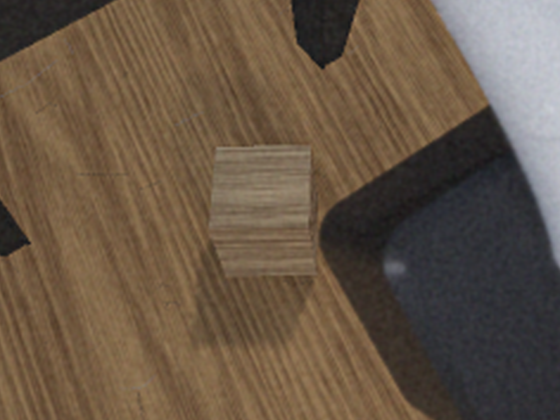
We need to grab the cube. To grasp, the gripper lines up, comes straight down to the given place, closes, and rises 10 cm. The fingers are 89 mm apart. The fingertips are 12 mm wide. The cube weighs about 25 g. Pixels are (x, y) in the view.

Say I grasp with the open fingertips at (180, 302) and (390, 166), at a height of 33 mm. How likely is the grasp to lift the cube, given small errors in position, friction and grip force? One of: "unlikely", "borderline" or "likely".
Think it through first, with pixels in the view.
Way in: clear.
The fingers overlap it by 2 mm from their tips.
They meet a corner or a slope.
That's too steep for friction to hold.
Answer: unlikely
